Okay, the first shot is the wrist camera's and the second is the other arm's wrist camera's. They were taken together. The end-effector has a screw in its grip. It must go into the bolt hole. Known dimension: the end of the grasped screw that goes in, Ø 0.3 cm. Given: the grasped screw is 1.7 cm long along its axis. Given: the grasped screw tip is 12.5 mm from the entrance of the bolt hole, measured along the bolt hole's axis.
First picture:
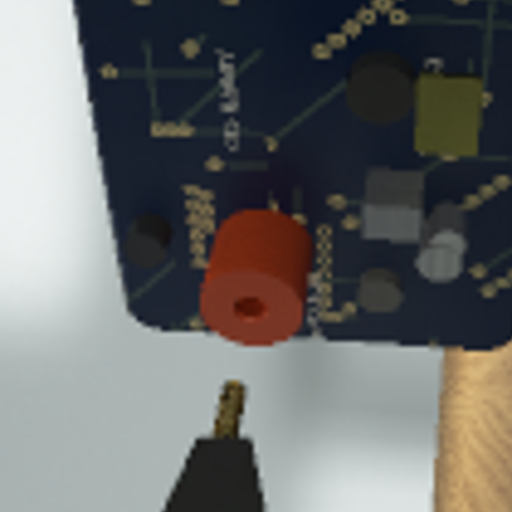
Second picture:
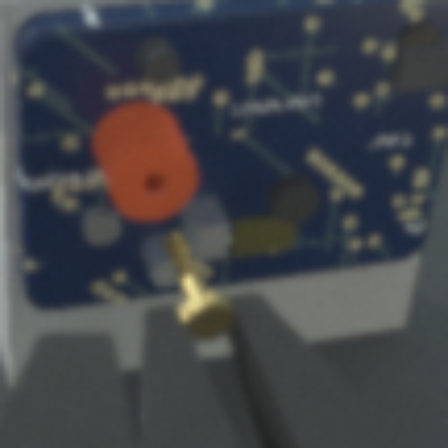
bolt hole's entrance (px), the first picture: (250, 309)
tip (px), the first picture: (235, 388)
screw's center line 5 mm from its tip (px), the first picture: (228, 421)
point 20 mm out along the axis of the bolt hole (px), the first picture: (224, 435)
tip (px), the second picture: (174, 240)
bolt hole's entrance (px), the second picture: (154, 185)
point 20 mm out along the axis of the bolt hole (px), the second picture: (192, 274)
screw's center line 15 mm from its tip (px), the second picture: (203, 311)
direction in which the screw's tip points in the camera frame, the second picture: [-0.29, -0.71, 0.65]
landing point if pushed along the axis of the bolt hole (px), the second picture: (151, 185)
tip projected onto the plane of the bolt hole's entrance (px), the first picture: (250, 312)

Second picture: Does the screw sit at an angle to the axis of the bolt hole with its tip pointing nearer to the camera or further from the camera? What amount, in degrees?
0°

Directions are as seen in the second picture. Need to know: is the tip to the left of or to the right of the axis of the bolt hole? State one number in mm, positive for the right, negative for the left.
-0.4
